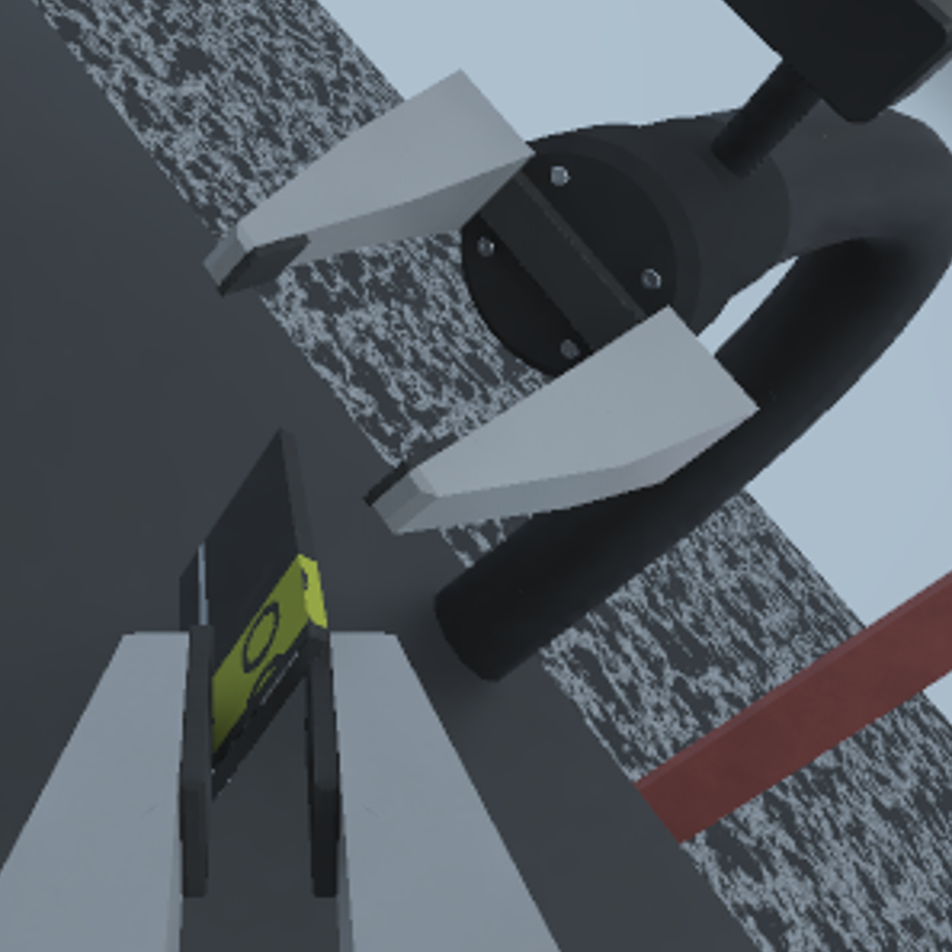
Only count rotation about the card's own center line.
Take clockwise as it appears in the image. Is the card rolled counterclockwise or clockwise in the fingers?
Clockwise

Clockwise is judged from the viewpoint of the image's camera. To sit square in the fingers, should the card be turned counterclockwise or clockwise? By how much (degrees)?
30.2° counterclockwise
